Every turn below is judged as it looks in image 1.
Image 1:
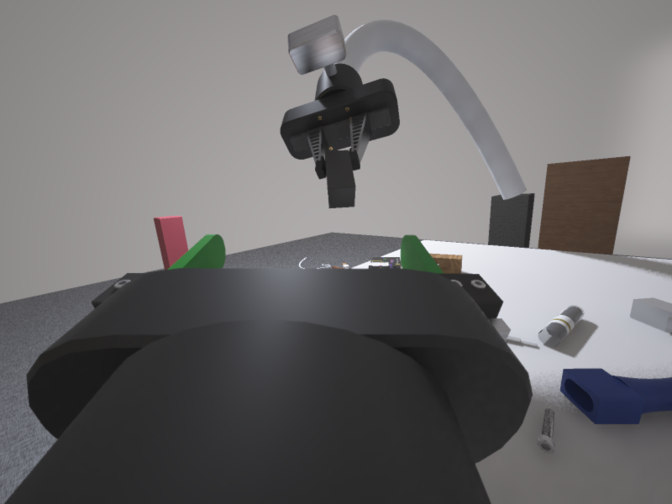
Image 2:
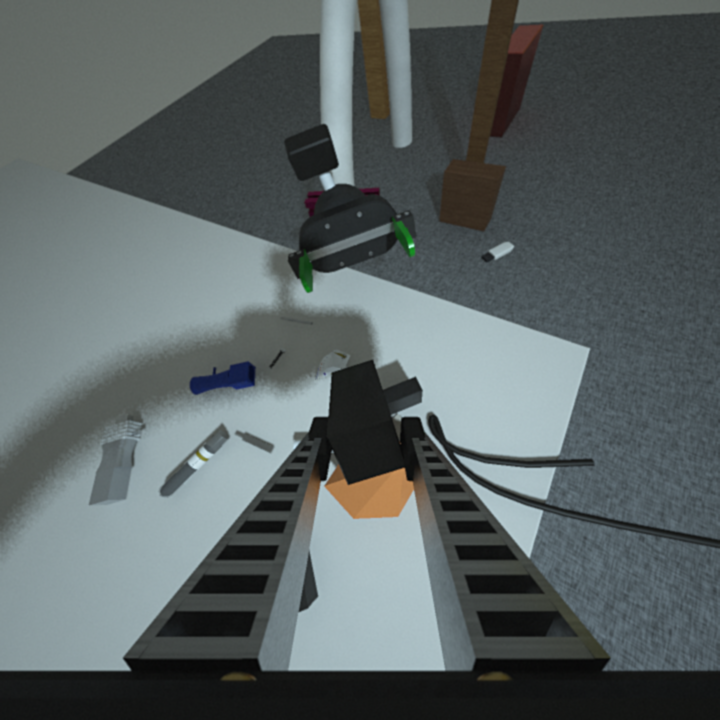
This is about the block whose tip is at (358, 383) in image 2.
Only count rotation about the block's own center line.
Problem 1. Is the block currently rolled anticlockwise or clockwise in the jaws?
Clockwise
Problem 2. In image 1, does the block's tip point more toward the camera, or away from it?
Toward
